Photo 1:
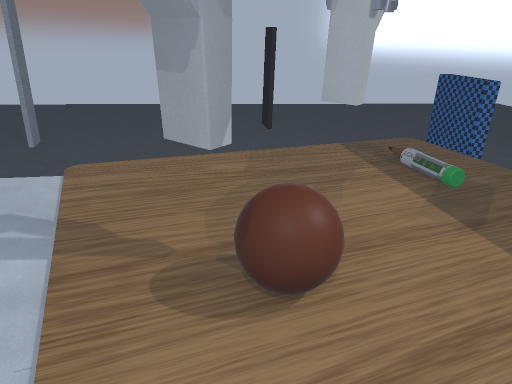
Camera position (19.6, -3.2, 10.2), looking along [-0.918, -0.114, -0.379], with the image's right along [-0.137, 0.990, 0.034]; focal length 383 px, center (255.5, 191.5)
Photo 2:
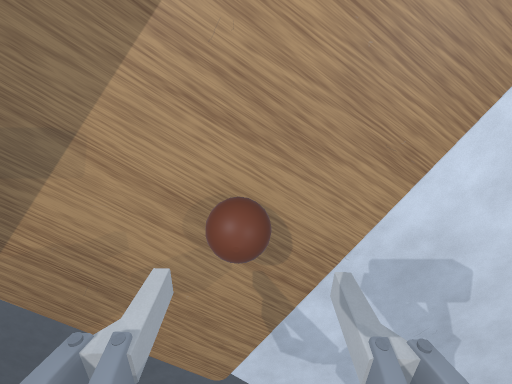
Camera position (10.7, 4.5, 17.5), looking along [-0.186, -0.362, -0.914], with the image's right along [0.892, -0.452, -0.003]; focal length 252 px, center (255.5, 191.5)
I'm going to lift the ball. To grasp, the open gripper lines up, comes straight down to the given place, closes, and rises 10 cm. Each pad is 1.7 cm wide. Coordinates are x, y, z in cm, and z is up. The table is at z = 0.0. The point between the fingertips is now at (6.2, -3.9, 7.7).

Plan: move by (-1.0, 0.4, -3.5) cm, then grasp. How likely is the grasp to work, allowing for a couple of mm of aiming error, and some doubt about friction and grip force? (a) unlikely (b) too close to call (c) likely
a
